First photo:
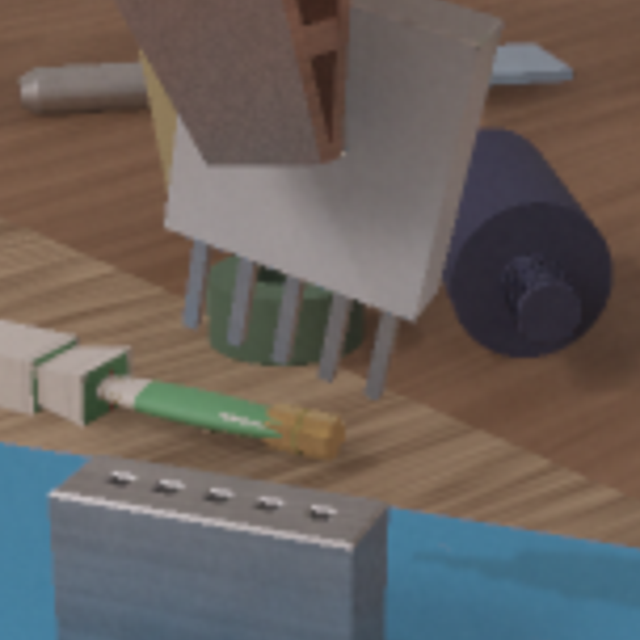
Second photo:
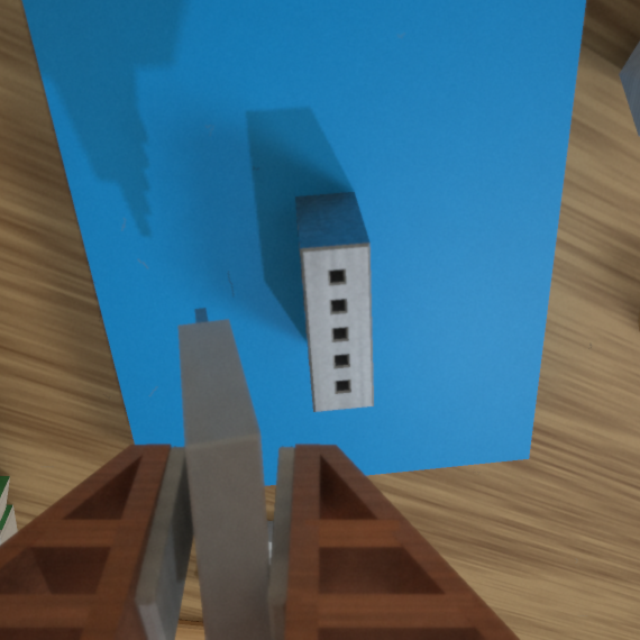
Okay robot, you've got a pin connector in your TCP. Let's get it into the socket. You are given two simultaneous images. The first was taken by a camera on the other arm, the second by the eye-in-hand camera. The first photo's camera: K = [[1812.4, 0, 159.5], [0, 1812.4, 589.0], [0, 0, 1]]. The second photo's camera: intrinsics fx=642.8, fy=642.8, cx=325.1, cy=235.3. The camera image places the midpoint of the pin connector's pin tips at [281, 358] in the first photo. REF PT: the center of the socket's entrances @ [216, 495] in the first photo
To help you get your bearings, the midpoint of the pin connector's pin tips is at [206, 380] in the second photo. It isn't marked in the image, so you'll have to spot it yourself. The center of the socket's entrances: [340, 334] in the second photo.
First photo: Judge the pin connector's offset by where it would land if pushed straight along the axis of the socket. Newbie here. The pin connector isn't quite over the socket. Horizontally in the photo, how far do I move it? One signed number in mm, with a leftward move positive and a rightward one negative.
+6.3 mm

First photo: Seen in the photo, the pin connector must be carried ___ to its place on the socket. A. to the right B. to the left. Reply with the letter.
B

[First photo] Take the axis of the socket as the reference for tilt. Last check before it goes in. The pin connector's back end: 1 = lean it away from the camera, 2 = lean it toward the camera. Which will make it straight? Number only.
1

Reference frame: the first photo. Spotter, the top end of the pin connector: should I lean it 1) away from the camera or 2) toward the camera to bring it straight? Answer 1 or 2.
1

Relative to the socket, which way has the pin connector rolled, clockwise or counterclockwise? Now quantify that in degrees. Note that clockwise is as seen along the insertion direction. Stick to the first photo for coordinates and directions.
3° clockwise

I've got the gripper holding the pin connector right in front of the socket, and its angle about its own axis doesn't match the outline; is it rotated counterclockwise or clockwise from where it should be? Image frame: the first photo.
It's rotated 3° clockwise from where it should be.

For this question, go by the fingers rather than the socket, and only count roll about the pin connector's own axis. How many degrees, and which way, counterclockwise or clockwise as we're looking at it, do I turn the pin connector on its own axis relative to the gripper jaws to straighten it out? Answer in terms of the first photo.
2 degrees clockwise

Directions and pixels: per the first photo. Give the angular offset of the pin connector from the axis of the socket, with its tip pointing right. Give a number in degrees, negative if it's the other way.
-8

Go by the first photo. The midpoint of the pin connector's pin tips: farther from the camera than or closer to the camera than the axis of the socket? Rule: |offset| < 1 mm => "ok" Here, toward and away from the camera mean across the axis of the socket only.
farther
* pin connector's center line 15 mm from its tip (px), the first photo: [304, 230]
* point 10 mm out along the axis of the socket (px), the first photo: [215, 396]
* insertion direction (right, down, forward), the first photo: [0.03, 0.88, 0.48]
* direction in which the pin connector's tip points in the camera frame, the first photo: [-0.10, 0.73, 0.68]
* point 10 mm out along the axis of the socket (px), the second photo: [347, 377]
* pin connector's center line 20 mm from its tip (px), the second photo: [217, 456]
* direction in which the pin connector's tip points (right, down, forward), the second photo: [-0.24, -0.22, 0.95]
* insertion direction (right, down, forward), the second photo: [-0.08, -0.45, 0.89]
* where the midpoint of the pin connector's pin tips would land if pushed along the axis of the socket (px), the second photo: [210, 353]
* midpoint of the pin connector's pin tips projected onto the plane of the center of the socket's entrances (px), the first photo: [281, 415]

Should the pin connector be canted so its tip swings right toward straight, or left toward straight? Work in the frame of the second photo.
Right

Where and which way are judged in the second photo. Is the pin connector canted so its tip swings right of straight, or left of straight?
Left

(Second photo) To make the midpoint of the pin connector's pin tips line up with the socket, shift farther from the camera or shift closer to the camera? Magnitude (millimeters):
2.8 mm closer

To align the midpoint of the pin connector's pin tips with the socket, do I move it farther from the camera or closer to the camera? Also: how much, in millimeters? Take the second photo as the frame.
2.8 mm closer
